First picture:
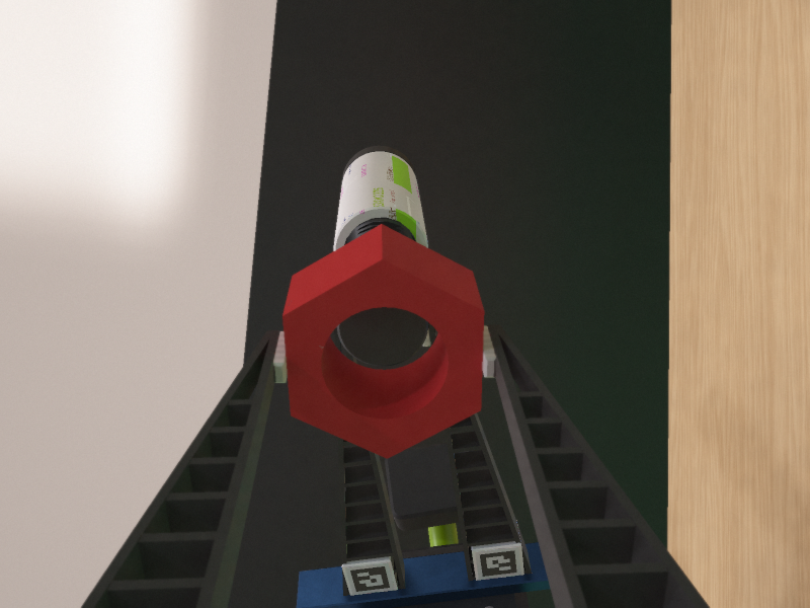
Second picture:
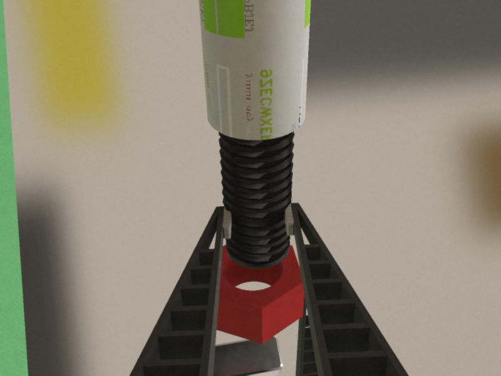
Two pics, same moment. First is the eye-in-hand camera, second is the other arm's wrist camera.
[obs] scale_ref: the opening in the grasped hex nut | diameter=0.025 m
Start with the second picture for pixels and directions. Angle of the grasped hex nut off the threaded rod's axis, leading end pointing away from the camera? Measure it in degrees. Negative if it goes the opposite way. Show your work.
Leading end at (252, 268)
20 mm back along its center line: (253, 301)
If it were straight, that would be at (253, 301)
The difference has a component of 0.3 px closer to the camera
At about 1.76 px/mm, that's 0.3 / 1.76 = 0.2 mm
Its rear end leans asin(0.2 / 20) = 1° that way, so its leading end points farther from the camera
=> 1
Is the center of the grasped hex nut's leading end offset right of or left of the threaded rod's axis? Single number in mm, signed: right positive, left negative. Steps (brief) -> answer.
Leading end at (252, 268), threaded rod at (257, 247)
Gap along the axis ≈ 22.3 mm
Pushed straight on, it lands at (251, 226)
Its miss has a component of 5.7 px left
Scale that way ≈ 2.66 px/mm
Offset = 5.7 / 2.66 = 2.1 mm
=> -2.1
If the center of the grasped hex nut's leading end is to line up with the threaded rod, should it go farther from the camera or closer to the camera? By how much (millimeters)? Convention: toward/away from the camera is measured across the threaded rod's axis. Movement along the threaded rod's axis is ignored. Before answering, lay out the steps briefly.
The second picture: leading end at (252, 268), threaded rod at (257, 247)
The first picture: leading end at (383, 319), threaded rod at (382, 327)
Let g be the gap along the axis, d the offset away from the second picture's camera, and s the offset to the right in the second picture
s ≈ -2.1 mm
In the second picture it looks 8.3 mm out along the axis: 0.74 g - 0.67 d - 0.01 s = 8.3
In the first picture it looks -1.6 mm out along the axis: 0.43 g - 0.89 d + 0.14 s = -1.6
Solving: g = 22.2 mm, d = 12.2 mm
=> closer, 12.2 mm
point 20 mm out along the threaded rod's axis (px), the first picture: (383, 365)
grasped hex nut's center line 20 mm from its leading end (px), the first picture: (384, 363)
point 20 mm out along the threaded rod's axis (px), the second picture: (258, 286)
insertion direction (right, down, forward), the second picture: [-0.02, -0.82, -0.58]
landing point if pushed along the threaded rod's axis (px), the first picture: (382, 281)
